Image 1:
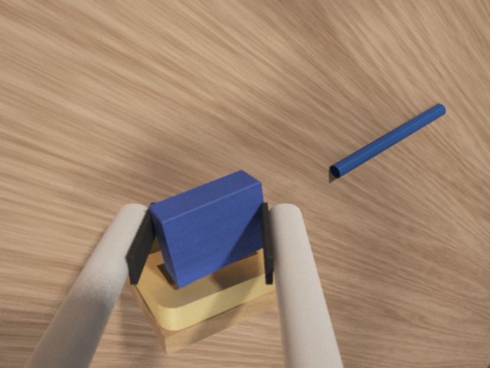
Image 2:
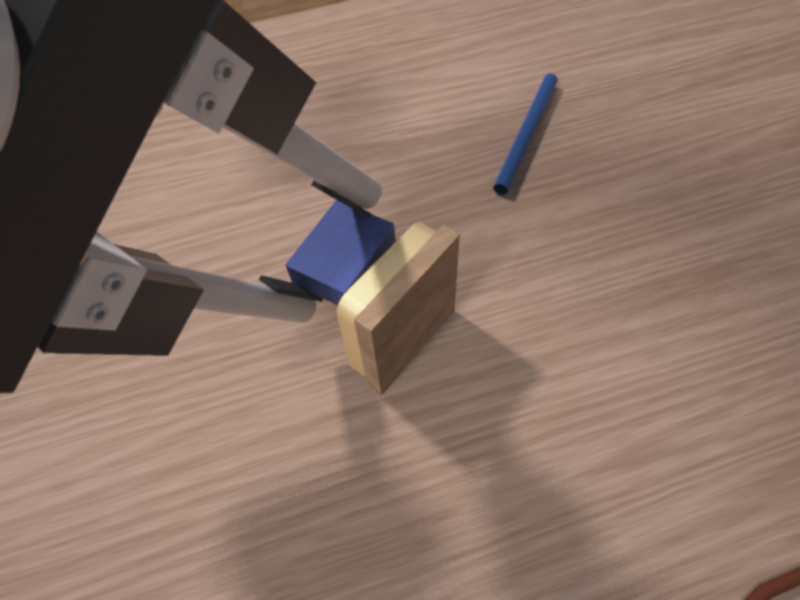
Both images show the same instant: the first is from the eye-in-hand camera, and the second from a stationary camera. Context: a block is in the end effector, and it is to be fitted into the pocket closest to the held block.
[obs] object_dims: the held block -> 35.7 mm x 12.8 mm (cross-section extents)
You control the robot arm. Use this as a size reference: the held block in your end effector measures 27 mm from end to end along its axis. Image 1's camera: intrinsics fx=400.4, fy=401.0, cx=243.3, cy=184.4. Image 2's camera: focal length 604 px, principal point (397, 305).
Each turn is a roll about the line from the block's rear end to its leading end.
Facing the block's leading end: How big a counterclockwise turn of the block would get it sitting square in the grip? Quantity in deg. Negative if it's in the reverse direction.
31
